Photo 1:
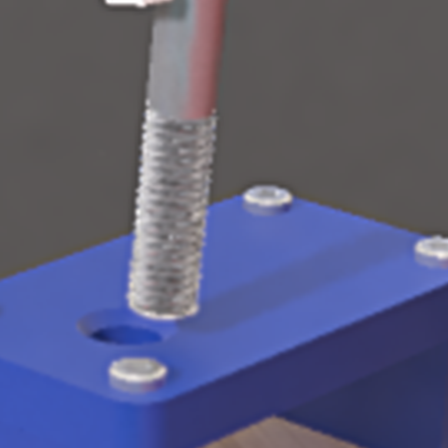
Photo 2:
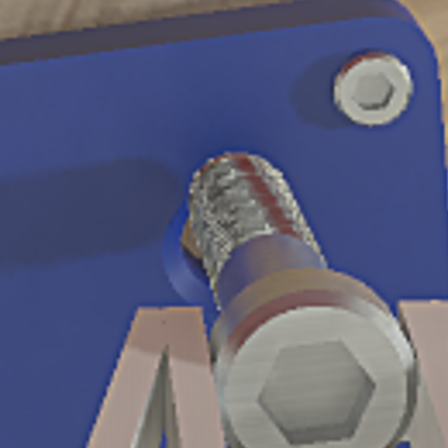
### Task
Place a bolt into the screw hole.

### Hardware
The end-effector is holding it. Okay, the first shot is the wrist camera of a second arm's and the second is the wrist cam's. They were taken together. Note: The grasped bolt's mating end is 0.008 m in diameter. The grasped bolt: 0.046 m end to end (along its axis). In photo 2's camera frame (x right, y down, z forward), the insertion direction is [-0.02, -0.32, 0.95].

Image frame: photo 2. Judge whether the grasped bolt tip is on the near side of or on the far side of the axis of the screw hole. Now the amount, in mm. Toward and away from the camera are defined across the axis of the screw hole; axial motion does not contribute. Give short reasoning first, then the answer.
Photo 2: tip at (237, 200), screw hole at (235, 249)
Photo 1: tip at (162, 307), screw hole at (126, 326)
Let g be the gap along the axis, d the offset away from photo 2's camera, and s the offset to the right in photo 2
s ≈ 1.3 mm
In photo 2 it looks -3.6 mm out along the axis: 0.36 g + 0.93 d - 0.01 s = -3.6
In photo 1 it looks 2.2 mm out along the axis: 0.93 g + 0.19 d - 0.31 s = 2.2
Solving: g = 3.9 mm, d = -5.4 mm
Answer: Near side, 5.4 mm
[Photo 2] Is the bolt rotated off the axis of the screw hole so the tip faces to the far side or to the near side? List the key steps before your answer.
Tip at (237, 200)
30 mm back along its center line: (283, 313)
If it were straight, that would be at (285, 348)
The difference has a component of 34.1 px to the near side
At about 13.99 px/mm, that's 34.1 / 13.99 = 2.4 mm
Its tail end leans asin(2.4 / 30) = 5° that way, so its tip points to the far side
Answer: Far side
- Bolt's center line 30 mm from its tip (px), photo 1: (186, 55)
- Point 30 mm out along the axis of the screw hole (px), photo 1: (133, 73)
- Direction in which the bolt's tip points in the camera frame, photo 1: [-0.07, 0.88, 0.47]
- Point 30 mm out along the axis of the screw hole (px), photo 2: (282, 401)
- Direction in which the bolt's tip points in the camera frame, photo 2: [-0.01, -0.24, 0.97]
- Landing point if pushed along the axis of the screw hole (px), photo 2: (232, 184)
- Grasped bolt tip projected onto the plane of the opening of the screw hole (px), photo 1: (161, 339)
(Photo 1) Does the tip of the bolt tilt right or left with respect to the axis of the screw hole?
Left
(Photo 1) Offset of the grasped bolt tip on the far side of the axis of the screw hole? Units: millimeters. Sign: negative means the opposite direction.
-3.8
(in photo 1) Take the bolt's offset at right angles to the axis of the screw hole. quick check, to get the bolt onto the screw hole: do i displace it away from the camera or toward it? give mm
away from the camera, 3.8 mm
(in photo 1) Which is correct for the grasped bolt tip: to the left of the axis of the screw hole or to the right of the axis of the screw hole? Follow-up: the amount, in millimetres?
Right, 4.0 mm
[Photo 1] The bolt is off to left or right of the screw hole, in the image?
Right
